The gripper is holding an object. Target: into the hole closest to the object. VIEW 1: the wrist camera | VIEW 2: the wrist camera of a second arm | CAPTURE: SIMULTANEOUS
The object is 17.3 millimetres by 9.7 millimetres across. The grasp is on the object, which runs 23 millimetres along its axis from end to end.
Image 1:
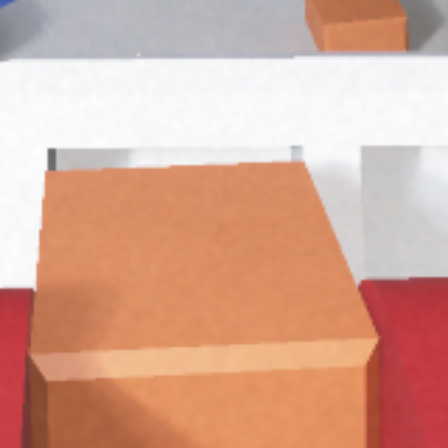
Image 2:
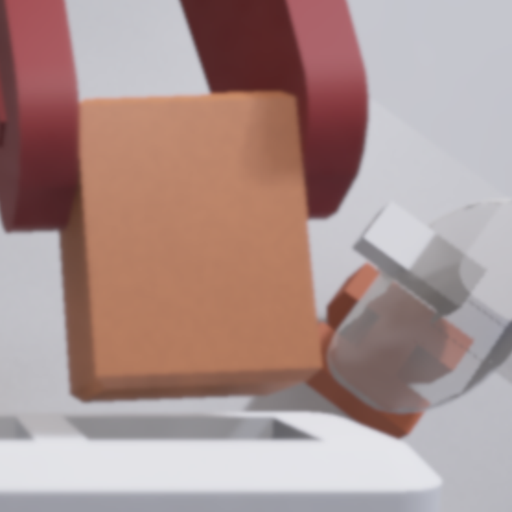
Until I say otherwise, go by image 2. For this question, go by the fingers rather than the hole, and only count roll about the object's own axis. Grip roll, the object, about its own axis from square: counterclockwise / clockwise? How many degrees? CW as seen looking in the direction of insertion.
Counterclockwise, 1°
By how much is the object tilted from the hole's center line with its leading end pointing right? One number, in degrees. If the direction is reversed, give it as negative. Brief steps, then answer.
Leading end at (190, 392)
20 mm back along its center line: (170, 153)
If it were straight, that would be at (203, 136)
The difference has a component of 33.6 px left
At about 13.08 px/mm, that's 33.6 / 13.08 = 2.6 mm
Its back end leans asin(2.6 / 20) = 7° that way, so its leading end points right
=> +7
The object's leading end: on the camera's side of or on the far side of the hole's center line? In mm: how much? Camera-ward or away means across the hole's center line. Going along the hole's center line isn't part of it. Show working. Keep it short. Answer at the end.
Leading end at (190, 392), hole at (186, 427)
Gap along the axis ≈ 2.9 mm
Pushed straight in, it lands at (188, 428)
Its miss has a component of 0.3 px towards the camera
Scale that way ≈ 2.21 px/mm
Offset = 0.3 / 2.21 = 0.1 mm
=> Camera's side, 0.1 mm
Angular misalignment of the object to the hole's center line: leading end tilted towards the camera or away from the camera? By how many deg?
Towards, 16°
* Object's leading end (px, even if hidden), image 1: (175, 229)
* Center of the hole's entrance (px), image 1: (176, 225)
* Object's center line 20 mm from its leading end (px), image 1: (202, 409)
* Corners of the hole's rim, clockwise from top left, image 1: (48, 148), (303, 146), (308, 304), (46, 306)
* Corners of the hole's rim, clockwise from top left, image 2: (62, 416), (273, 416), (325, 440), (87, 440)
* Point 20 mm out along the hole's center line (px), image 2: (199, 174)
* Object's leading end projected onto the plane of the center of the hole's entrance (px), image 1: (175, 222)
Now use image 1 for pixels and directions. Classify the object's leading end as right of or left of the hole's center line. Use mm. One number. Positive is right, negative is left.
-0.1
